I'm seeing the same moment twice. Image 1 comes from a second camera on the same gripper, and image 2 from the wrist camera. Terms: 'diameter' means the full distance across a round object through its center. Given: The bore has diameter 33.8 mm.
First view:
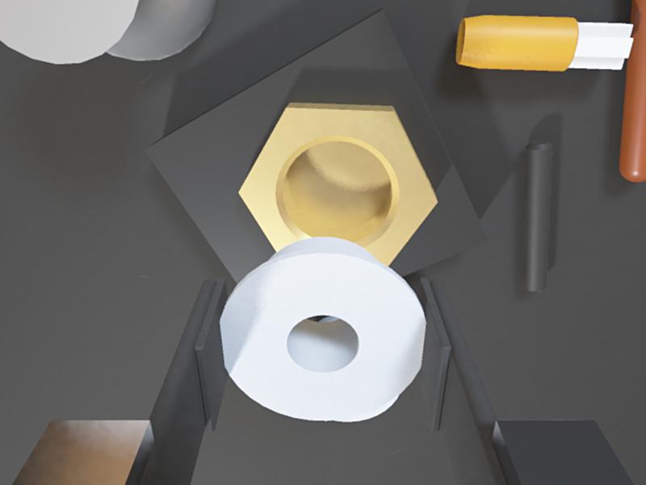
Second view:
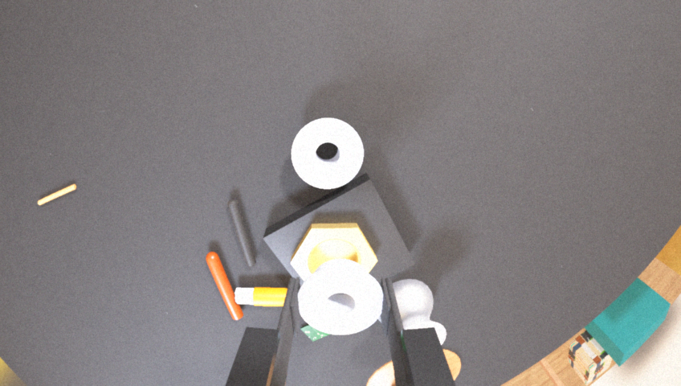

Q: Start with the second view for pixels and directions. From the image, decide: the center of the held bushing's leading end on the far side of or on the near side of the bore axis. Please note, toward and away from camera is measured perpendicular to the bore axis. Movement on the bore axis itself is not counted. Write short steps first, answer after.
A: The second view: leading end at [340, 284], bore at [334, 262]
The first view: leading end at [322, 296], bore at [336, 197]
Let g be the gap along the axis, d the offset away from the second view's camera, and s the offset to the right in the second view
s ≈ 2.0 mm
In the second view it looks 12.5 mm out along the axis: 0.55 g + 0.84 d - 0.01 s = 12.5
In the first view it looks 24.4 mm out along the axis: 0.36 g - 0.9 d + 0.23 s = 24.4
Solving: g = 39.3 mm, d = -10.9 mm
Answer: near side

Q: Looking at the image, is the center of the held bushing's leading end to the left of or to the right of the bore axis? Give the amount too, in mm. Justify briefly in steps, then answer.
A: Leading end at [340, 284], bore at [334, 262]
Gap along the axis ≈ 39.5 mm
Pushed straight in, it lands at [335, 248]
Its miss has a component of 2.9 px right
Scale that way ≈ 1.47 px/mm
Offset = 2.9 / 1.47 = 2.0 mm
Answer: 2.0 mm right

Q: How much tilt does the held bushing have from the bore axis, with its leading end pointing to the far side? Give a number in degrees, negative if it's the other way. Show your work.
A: If it were straight, the held bushing would be seen about 37° from end-on
It's seen about 35° from end-on
Its rear end leans 37 - 35 = 2° to the near side, so its leading end points to the far side
Answer: 2

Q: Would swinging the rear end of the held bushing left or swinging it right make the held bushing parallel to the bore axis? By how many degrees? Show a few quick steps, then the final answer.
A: Leading end at [340, 284]
10 mm back along its center line: [340, 294]
If it were straight, that would be at [342, 295]
The difference has a component of 1.5 px left
At about 1.88 px/mm, that's 1.5 / 1.88 = 0.8 mm
Its rear end leans asin(0.8 / 10) = 5° that way, so its leading end points right
Answer: 5° right
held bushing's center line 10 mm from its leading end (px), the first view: [322, 321]
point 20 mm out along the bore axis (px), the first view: [332, 223]
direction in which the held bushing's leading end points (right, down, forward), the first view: [0.00, -0.46, 0.89]
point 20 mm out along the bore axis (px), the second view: [336, 279]
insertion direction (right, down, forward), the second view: [-0.09, -0.34, 0.94]
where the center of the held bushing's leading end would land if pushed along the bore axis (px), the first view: [333, 229]
